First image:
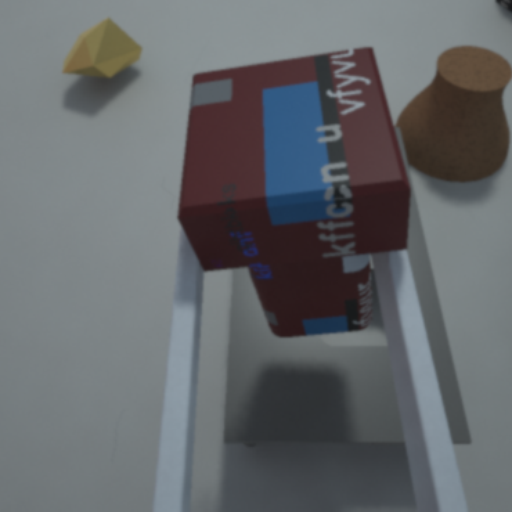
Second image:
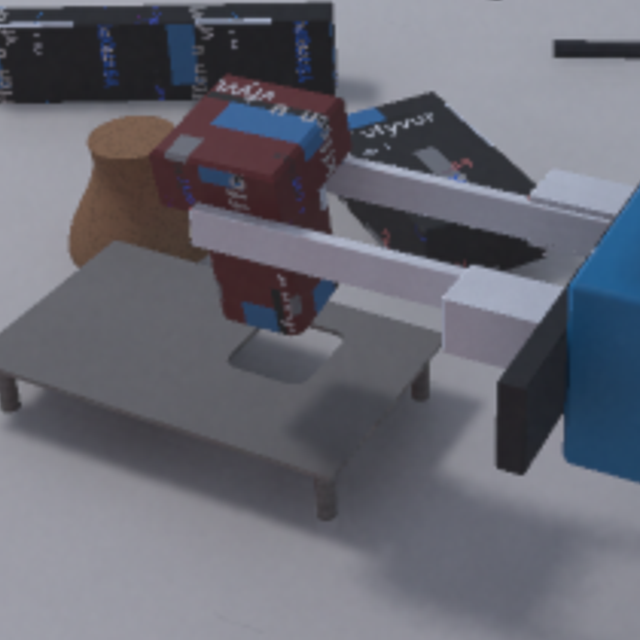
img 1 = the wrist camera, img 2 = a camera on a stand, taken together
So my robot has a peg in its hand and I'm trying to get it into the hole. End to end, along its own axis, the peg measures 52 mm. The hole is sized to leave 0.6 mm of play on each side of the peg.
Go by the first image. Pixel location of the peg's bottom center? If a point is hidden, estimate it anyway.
(316, 287)
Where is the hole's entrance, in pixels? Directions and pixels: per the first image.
(359, 305)
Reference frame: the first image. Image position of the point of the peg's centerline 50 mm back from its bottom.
(285, 126)
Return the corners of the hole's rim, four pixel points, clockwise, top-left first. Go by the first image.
(315, 269), (395, 268), (409, 346), (320, 346)
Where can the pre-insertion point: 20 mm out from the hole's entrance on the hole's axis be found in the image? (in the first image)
(368, 267)
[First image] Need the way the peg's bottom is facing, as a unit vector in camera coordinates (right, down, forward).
[0.17, 0.64, 0.75]
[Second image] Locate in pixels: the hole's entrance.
(286, 348)
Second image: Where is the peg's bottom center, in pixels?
(282, 296)
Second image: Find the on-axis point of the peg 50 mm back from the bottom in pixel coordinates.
(248, 128)
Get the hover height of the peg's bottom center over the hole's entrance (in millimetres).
28.5 mm
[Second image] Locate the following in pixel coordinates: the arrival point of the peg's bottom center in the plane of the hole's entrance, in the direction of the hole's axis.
(290, 391)
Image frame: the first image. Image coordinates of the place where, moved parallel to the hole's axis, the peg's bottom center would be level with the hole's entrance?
(311, 340)
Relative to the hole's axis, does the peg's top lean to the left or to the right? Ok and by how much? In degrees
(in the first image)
Left, 8°
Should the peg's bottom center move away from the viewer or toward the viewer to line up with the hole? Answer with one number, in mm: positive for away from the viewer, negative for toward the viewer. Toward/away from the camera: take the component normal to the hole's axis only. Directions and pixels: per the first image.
13.1
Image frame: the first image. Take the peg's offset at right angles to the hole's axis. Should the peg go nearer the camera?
No
